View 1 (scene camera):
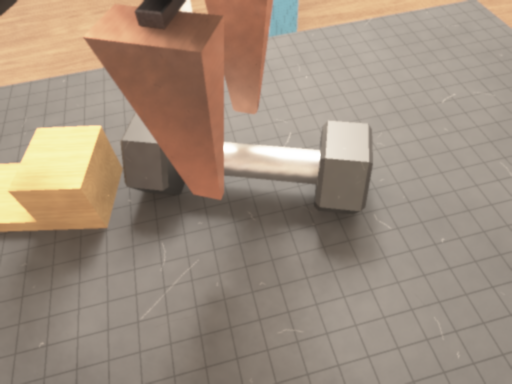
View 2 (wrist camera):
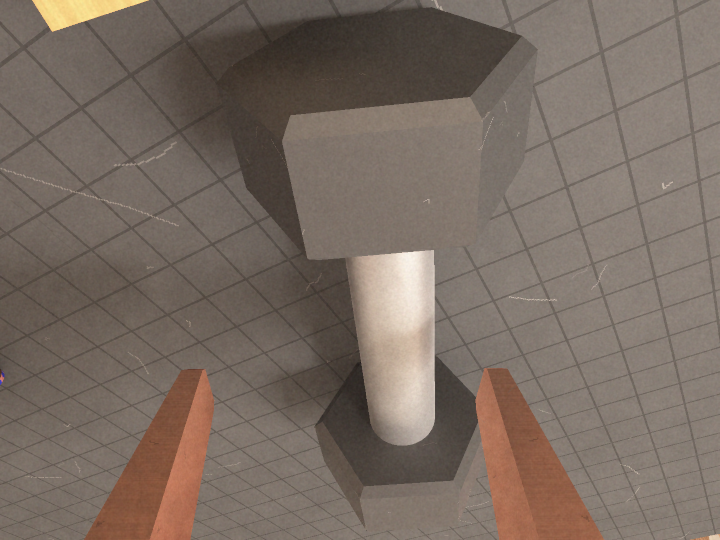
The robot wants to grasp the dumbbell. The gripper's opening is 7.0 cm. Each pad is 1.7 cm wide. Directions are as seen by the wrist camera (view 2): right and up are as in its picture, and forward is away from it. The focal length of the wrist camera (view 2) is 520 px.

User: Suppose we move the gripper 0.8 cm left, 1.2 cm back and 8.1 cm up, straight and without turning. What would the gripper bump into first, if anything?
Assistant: The dumbbell

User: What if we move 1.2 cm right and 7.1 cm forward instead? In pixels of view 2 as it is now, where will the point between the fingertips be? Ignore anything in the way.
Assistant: (382, 344)

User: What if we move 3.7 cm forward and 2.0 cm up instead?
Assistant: (348, 300)

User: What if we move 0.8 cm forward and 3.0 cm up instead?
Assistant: (346, 268)

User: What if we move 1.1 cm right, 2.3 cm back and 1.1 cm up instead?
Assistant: (395, 356)

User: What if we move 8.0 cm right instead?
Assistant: (656, 384)

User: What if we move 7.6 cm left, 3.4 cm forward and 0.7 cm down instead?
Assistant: (113, 382)

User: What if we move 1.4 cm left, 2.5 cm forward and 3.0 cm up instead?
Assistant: (302, 269)
